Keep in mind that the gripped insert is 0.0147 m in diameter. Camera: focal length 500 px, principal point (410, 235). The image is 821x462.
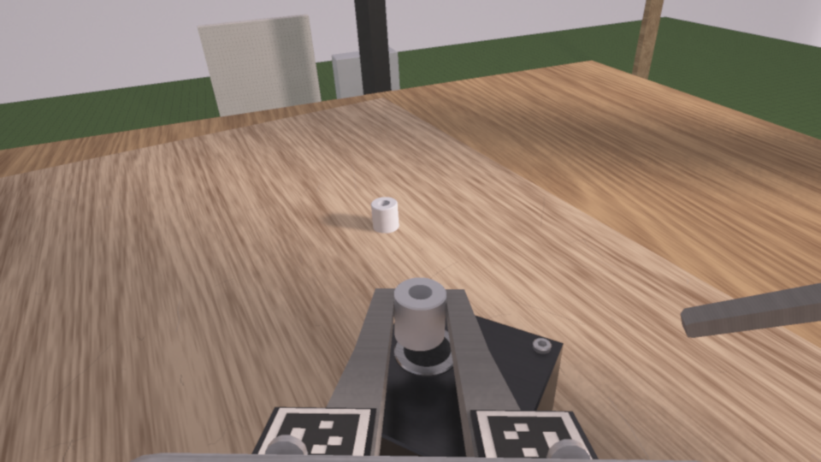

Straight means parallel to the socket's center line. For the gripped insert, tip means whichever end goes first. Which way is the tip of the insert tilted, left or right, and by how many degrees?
Left, 3 degrees
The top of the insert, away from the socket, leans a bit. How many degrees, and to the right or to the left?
3° to the right
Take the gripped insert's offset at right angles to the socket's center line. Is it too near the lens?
Yes
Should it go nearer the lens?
No
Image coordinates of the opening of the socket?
(427, 348)
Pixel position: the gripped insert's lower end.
(419, 333)
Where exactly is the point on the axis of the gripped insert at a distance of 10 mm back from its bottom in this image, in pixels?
(420, 306)
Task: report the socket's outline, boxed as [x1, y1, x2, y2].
[403, 331, 451, 366]
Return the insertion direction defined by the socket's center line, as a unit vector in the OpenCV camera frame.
[0.05, 0.84, 0.54]
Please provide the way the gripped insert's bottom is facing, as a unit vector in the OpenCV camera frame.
[-0.01, 0.85, 0.52]
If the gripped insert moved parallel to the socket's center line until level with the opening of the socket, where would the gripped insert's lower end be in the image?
(420, 360)
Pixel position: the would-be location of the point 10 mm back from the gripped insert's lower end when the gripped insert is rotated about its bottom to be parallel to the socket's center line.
(418, 307)
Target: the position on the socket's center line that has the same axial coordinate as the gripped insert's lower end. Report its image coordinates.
(426, 321)
